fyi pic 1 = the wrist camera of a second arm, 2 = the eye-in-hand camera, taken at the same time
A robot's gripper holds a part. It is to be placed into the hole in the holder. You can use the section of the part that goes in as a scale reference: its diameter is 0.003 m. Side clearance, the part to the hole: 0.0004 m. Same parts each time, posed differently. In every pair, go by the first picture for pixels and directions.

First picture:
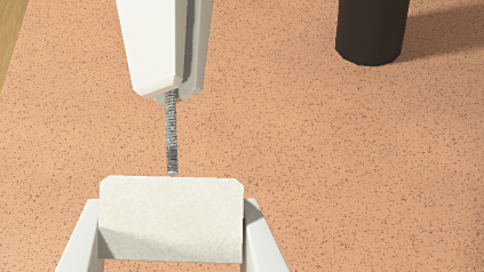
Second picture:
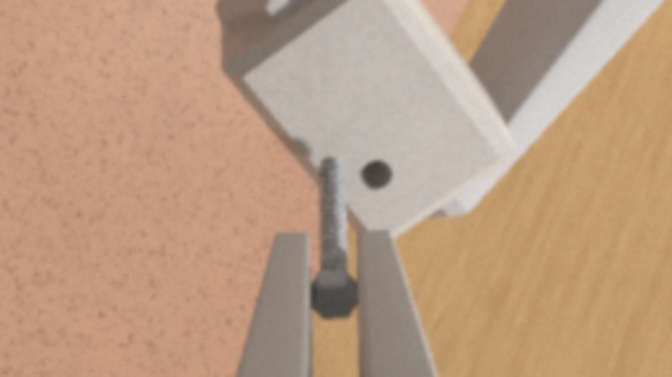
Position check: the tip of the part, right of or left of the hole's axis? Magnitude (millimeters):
6 mm right

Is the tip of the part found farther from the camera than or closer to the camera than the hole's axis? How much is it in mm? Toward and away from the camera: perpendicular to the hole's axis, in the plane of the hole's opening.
3 mm farther
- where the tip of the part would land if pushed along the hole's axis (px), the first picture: [172, 186]

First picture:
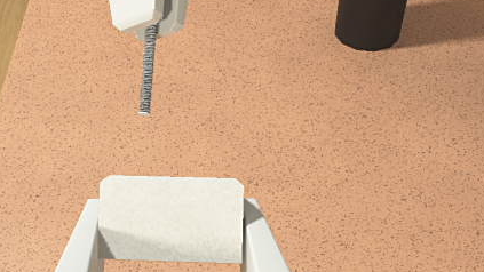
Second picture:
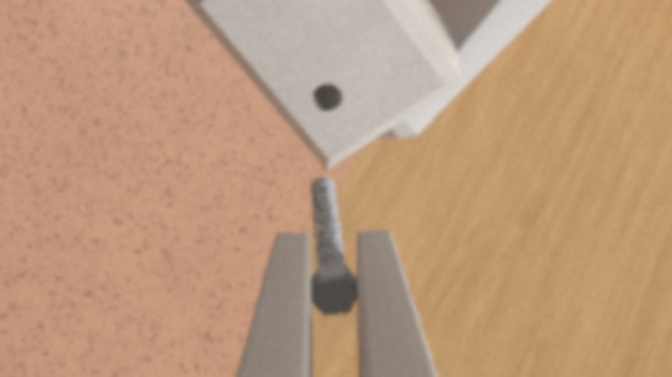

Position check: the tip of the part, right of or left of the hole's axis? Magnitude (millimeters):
2 mm left

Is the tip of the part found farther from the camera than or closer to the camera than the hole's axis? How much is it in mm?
3 mm farther
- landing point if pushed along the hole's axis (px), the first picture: [141, 185]

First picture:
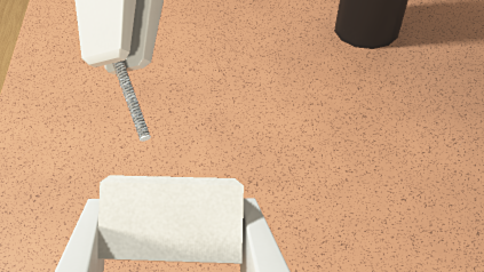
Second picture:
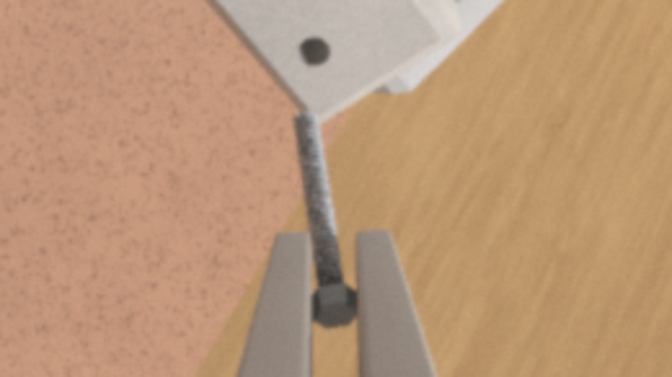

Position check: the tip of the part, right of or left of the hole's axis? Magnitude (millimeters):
1 mm left

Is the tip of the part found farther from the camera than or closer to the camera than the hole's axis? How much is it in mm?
2 mm farther
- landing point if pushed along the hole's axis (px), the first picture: [143, 185]
